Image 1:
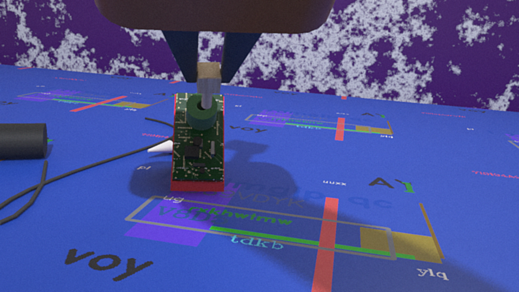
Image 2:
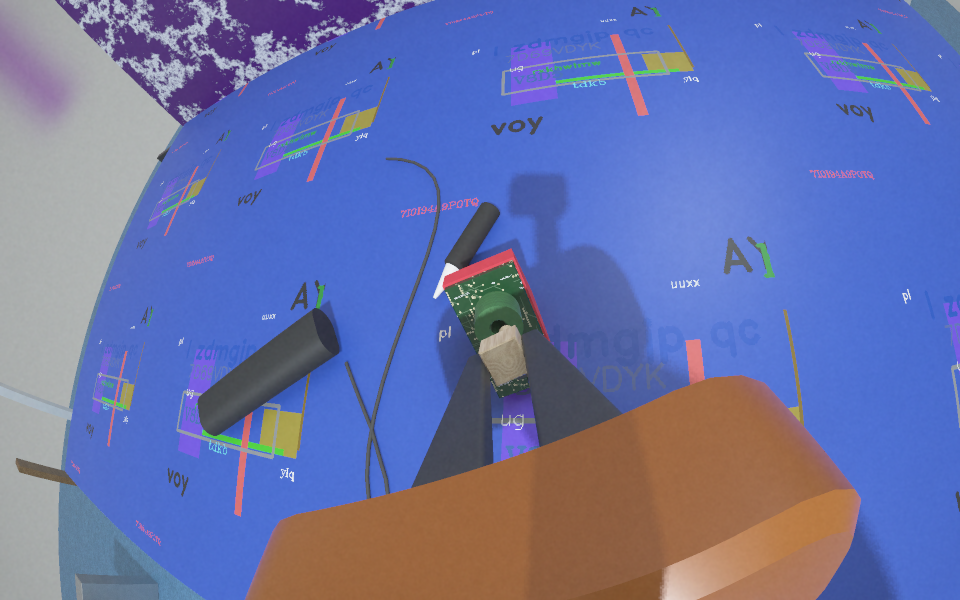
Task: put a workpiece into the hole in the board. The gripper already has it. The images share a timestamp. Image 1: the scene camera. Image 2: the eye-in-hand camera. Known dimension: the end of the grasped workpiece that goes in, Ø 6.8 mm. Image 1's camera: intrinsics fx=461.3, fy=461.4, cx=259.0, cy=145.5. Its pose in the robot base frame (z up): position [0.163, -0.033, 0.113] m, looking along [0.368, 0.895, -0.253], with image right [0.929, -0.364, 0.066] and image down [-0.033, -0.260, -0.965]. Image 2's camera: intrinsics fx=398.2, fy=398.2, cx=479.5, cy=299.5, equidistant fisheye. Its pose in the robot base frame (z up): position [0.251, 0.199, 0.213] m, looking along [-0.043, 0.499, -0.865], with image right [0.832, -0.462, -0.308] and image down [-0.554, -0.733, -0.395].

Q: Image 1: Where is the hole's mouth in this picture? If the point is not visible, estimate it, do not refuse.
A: (201, 105)
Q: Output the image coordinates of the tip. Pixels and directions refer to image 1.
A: (206, 105)
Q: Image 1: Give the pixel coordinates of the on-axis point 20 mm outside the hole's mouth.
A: (203, 90)
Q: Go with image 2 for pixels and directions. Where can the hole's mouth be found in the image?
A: (498, 328)
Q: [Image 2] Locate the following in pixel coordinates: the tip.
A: (507, 332)
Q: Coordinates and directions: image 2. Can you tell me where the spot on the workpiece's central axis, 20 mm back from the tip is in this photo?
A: (506, 348)
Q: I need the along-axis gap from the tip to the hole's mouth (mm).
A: 3.4 mm
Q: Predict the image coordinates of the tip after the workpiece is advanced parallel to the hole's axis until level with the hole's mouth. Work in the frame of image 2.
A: (506, 328)
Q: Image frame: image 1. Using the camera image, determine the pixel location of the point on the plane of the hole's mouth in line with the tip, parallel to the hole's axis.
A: (206, 107)
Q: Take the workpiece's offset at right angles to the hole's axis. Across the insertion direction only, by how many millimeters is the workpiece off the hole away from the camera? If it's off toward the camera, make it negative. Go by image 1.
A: -1.5 mm
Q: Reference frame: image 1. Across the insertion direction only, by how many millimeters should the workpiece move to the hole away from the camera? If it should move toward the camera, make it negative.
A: +1.5 mm
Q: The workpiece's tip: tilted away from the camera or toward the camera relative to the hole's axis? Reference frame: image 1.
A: toward
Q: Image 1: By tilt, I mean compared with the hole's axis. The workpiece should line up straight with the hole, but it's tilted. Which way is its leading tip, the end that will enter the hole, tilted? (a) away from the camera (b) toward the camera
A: b
